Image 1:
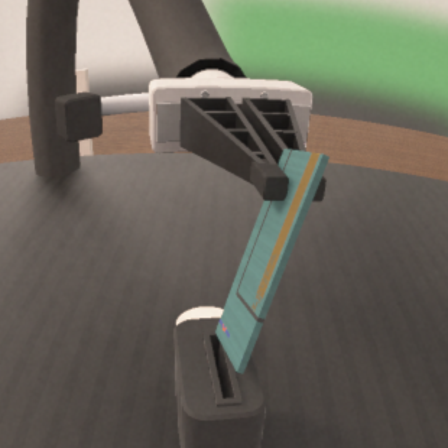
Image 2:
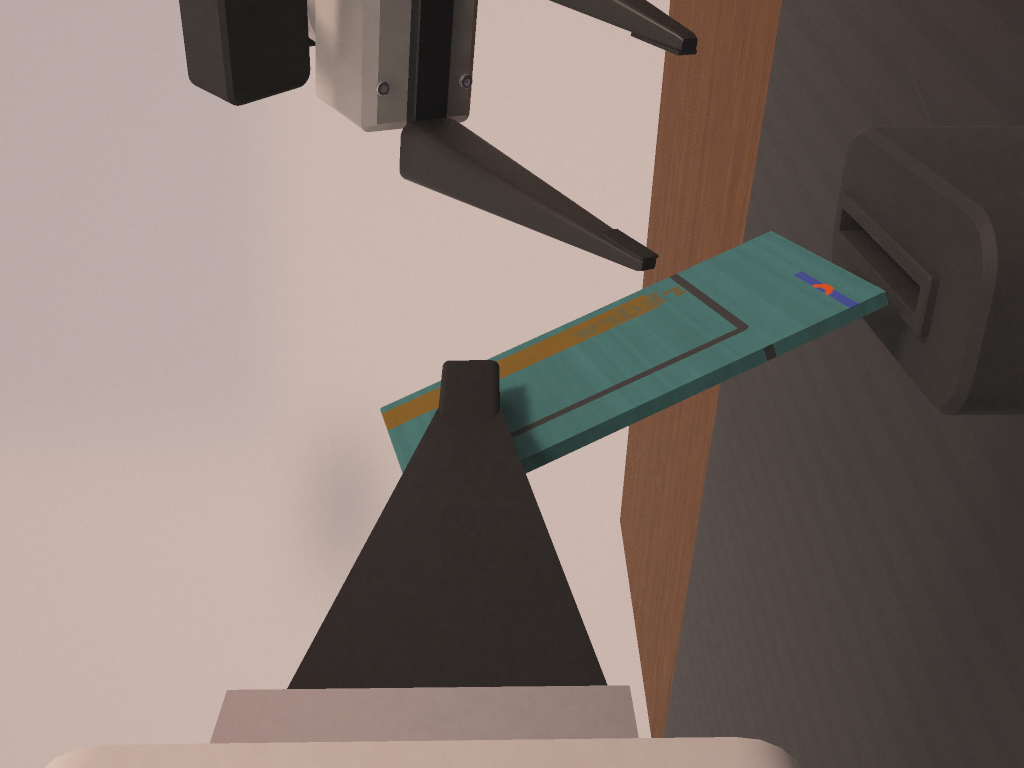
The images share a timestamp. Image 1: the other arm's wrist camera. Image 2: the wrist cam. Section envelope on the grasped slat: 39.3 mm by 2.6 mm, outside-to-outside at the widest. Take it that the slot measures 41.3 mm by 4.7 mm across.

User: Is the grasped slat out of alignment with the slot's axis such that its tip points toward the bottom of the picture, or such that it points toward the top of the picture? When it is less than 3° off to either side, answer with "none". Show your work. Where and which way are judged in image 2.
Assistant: Tip at (825, 264)
50 mm back along its center line: (577, 377)
If it were straight, that would be at (551, 265)
The difference has a component of 110.8 px toward the bottom of the picture
At about 5.57 px/mm, that's 110.8 / 5.57 = 19.9 mm
Its back end leans asin(19.9 / 50) = 23° that way, so its tip points toward the top of the picture
Final answer: Up
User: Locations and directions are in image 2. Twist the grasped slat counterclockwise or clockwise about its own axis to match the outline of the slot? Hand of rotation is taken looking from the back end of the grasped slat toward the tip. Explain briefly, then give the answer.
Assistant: Across its tip, its midline runs from (823, 257) to (826, 270)
Matched to the slot, that would run from (824, 257) to (826, 270)
So it's rolled about 2° counterclockwise
Final answer: Clockwise
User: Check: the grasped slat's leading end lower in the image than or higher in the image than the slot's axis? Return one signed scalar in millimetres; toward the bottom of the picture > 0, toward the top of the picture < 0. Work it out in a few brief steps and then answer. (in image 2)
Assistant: Tip at (825, 264), slot at (874, 256)
Gap along the axis ≈ 7.9 mm
Pushed straight in, it lands at (868, 263)
Its miss has a component of 7.8 px toward the bottom of the picture
Scale that way ≈ 5.57 px/mm
Offset = 7.8 / 5.57 = 1.4 mm
Final answer: 1.4
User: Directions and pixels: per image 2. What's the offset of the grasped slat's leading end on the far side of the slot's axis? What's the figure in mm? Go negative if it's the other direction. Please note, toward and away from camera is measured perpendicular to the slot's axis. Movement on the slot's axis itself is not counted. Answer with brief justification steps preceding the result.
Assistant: Image 2: tip at (825, 264), slot at (874, 256)
Image 1: tip at (228, 351), slot at (221, 363)
Let g be the gap along the axis, d the offset away from image 2's camera, and s the offset downward in image 2
s ≈ 1.4 mm
In image 2 it looks 8.4 mm out along the axis: 0.94 g + 0.35 d = 8.4
In image 1 it looks 5.0 mm out along the axis: 0.76 g - 0.56 d + 0.33 s = 5.0
Solving: g = 7.9 mm, d = 2.7 mm
Final answer: 2.7
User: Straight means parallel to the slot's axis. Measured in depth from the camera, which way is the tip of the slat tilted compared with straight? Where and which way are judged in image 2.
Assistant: Away from the camera
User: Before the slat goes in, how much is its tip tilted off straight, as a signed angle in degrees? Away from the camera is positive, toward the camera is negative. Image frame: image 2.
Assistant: +7°
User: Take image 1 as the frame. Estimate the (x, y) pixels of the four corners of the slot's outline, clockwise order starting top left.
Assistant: (209, 334), (219, 334), (234, 397), (223, 398)
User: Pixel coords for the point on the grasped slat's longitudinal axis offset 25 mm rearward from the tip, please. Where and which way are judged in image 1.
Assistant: (249, 295)
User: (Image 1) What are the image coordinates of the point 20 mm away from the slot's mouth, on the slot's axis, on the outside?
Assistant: (222, 325)
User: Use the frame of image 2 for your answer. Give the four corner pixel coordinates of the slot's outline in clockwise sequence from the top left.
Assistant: (841, 207), (919, 287), (914, 314), (837, 230)
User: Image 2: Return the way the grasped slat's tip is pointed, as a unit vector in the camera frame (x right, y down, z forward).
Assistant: [0.91, -0.41, 0.08]
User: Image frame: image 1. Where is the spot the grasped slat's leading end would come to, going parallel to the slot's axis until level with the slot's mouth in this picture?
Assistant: (227, 366)
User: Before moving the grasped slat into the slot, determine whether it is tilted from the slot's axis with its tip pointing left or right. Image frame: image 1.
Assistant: Left
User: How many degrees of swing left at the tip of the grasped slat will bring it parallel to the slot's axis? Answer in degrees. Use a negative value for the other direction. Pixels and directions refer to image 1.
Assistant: -16
